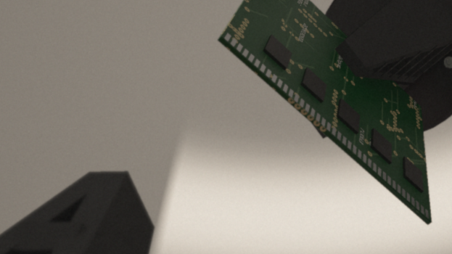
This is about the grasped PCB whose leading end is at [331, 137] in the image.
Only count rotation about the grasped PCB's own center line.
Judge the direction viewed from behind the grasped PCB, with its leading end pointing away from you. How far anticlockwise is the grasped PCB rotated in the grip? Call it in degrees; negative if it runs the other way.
0.0

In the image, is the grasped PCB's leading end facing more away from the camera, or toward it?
Toward
